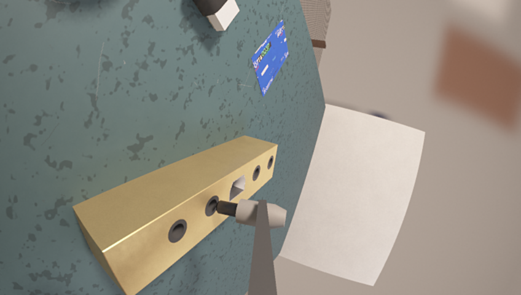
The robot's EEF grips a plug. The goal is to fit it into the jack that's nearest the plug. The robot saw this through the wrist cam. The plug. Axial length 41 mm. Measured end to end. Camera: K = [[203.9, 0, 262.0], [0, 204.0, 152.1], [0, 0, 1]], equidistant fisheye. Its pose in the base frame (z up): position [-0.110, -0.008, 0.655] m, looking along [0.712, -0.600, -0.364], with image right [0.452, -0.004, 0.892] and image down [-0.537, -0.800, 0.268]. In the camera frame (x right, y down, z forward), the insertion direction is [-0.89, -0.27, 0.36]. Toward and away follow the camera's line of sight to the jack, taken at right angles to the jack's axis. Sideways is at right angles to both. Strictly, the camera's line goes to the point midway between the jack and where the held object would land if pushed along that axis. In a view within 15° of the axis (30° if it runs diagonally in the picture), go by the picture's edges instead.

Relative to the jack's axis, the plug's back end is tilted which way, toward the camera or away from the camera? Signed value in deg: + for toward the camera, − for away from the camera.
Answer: -6

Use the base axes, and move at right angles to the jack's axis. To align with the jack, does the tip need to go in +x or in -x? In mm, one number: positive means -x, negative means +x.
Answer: 2.4

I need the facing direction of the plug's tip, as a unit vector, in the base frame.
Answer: [-0.24, -0.01, -0.97]

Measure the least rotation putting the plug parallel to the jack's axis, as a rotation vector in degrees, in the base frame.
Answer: [1, -14, 0]

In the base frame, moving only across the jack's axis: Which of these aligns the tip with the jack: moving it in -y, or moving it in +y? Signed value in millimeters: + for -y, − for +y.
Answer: -1.6

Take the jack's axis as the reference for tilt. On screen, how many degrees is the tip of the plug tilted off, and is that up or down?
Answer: 13°, down

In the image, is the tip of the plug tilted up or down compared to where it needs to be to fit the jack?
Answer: down

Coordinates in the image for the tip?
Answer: (217, 206)

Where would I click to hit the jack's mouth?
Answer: (212, 206)

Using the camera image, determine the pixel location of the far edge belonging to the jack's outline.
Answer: (215, 207)

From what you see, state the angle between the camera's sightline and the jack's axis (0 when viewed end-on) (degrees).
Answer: 61°

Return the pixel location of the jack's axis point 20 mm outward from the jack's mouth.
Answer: (240, 219)

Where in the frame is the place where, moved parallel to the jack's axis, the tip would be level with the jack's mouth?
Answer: (215, 205)

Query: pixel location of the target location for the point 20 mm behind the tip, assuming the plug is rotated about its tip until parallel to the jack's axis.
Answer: (246, 219)

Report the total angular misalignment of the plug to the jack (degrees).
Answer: 14°
